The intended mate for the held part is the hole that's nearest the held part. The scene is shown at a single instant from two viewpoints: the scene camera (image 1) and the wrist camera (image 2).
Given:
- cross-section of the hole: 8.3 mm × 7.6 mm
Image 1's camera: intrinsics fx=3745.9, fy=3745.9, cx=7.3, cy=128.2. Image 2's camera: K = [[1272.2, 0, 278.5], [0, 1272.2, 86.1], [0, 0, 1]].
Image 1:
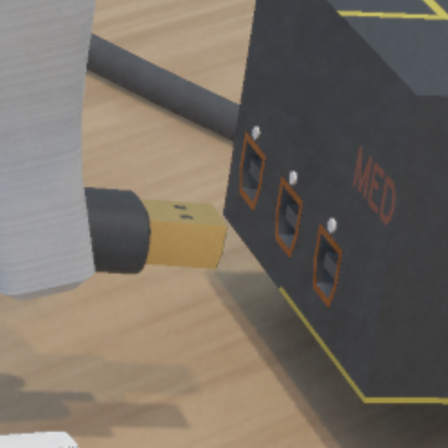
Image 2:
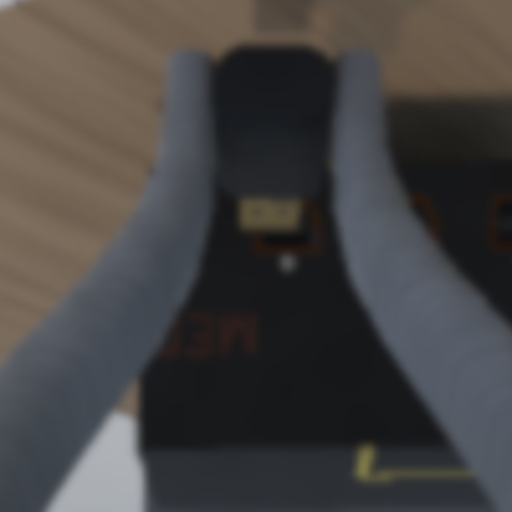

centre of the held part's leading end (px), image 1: (216, 238)
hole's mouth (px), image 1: (326, 267)
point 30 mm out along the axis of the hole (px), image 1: (130, 263)
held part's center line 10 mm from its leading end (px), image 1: (150, 233)
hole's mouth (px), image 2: (287, 224)
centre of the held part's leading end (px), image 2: (269, 204)
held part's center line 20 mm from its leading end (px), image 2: (272, 143)
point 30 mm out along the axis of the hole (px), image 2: (288, 133)
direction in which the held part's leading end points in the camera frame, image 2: [-0.03, 0.48, 0.88]
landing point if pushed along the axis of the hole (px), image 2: (270, 255)
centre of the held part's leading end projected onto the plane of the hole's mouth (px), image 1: (337, 241)
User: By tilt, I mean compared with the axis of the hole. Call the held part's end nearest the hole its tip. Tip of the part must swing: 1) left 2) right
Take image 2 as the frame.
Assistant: 2
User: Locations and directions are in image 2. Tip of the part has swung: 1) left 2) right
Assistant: 1
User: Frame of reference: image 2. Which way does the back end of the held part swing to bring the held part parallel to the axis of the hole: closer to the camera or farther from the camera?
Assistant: farther
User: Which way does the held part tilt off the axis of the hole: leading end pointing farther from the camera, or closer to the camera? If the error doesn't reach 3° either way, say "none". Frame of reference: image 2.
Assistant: none
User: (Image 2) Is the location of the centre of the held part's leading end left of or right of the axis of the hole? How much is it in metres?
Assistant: 0.0027 m left
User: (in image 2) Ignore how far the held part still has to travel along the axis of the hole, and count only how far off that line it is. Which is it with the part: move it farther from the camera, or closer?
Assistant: Move it farther from the camera, 5.4 mm.
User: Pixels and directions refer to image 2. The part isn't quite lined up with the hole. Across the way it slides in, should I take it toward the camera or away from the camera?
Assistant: away
